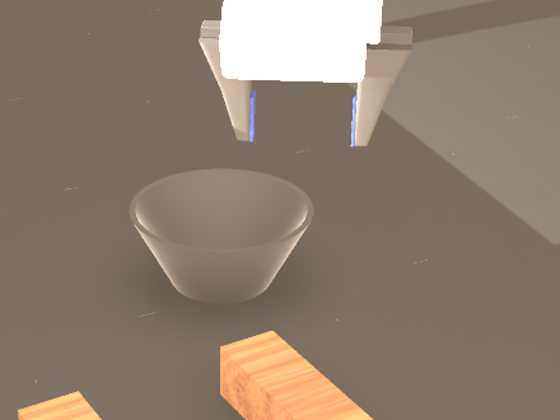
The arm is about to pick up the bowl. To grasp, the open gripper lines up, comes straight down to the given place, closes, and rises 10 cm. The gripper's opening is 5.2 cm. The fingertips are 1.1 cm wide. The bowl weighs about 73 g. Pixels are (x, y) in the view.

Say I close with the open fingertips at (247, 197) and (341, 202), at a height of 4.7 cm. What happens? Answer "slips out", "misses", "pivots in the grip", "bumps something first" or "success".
misses
